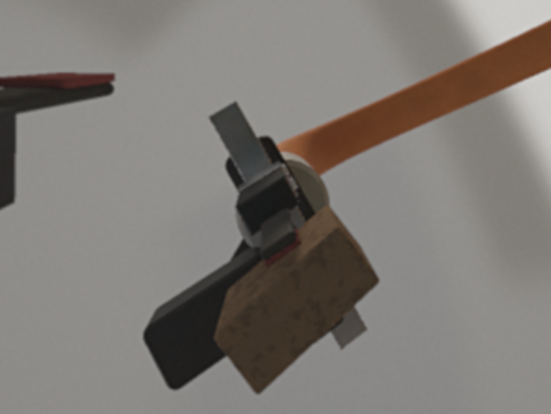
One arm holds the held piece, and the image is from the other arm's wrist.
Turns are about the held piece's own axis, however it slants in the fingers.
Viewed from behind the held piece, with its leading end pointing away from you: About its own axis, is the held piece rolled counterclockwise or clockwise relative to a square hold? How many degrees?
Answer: Clockwise, 8 deg
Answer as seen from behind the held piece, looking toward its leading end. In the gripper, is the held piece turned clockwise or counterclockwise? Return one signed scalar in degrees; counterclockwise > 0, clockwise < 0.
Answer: -8
